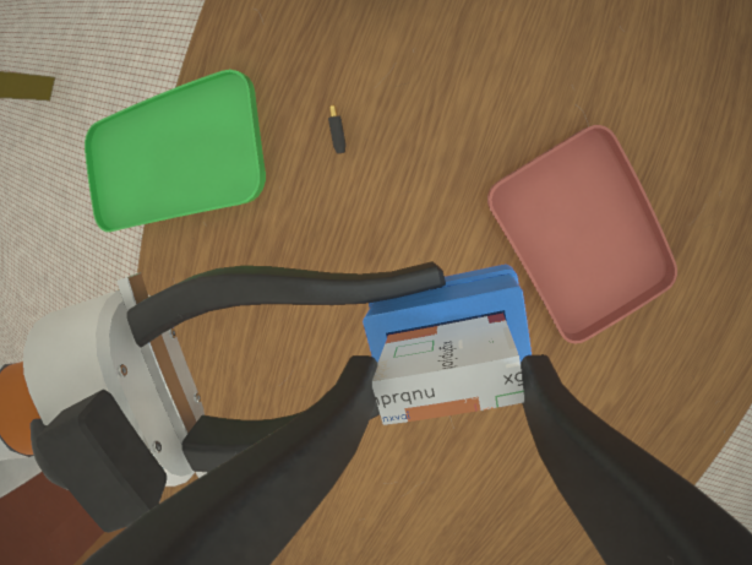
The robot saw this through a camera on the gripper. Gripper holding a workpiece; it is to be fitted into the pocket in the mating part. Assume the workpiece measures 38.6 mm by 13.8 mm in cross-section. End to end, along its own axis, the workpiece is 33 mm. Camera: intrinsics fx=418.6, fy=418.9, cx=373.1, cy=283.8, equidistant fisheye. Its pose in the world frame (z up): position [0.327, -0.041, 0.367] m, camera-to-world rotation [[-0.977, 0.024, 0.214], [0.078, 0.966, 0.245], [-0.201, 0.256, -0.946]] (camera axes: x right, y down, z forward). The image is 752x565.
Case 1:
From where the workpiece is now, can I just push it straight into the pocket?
Yes. It's lined up and straight, so slide it straight in.

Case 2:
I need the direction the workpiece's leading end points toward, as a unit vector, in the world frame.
[0.03, 0.00, -1.00]

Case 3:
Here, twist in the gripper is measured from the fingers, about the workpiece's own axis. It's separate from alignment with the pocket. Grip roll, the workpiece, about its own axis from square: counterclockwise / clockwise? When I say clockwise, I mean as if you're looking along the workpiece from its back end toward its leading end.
Counterclockwise

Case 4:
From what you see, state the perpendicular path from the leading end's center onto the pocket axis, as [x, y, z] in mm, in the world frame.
[0.0, -0.1, 0.0]

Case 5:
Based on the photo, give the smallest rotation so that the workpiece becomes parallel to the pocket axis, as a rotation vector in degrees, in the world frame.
[0, 0, 0]
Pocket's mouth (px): x=449, y=343
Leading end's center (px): x=449, y=343
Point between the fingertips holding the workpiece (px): x=449, y=375
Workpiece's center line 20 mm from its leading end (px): x=448, y=370
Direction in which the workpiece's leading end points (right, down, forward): [0.17, -0.25, 0.95]
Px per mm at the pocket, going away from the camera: 2.8
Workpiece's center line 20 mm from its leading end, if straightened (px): x=448, y=370
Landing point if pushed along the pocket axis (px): x=449, y=343
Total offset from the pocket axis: 0.1 mm
